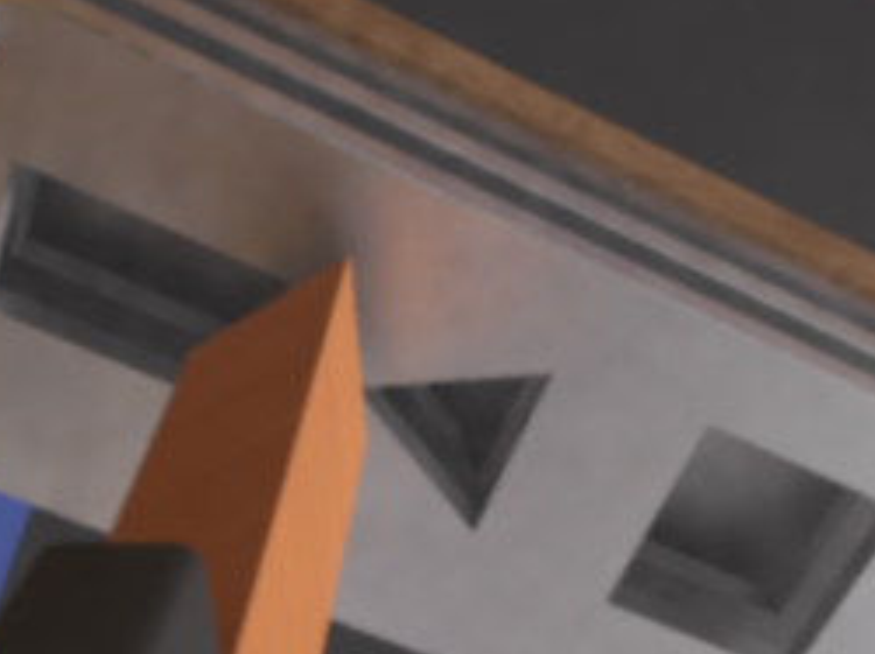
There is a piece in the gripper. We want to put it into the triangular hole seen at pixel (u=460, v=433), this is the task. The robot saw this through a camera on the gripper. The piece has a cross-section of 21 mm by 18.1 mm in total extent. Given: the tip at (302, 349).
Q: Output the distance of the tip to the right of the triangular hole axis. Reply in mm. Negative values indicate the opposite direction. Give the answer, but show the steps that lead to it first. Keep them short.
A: Tip at (302, 349), triangular hole at (460, 433)
Gap along the axis ≈ 7.8 mm
Pushed straight in, it lands at (311, 319)
Its miss has a component of 168.6 px to the left
Scale that way ≈ 8.88 px/mm
Offset = 168.6 / 8.88 = 19.0 mm
Answer: -19.0

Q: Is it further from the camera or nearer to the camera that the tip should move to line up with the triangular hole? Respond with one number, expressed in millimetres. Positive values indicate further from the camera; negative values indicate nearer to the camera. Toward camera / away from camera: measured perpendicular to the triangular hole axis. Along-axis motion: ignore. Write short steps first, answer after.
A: Tip at (302, 349), triangular hole at (460, 433)
Gap along the axis ≈ 7.8 mm
Pushed straight in, it lands at (311, 319)
Its miss has a component of 75.6 px nearer to the camera
Scale that way ≈ 8.12 px/mm
Offset = 75.6 / 8.12 = 9.3 mm
Answer: 9.3

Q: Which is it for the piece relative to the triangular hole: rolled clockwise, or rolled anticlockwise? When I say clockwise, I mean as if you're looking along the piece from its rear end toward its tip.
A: Anticlockwise

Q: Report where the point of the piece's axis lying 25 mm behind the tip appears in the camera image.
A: (268, 459)

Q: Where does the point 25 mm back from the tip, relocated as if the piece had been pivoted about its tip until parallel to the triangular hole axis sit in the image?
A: (268, 459)

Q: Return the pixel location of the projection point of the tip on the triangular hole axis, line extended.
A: (457, 465)
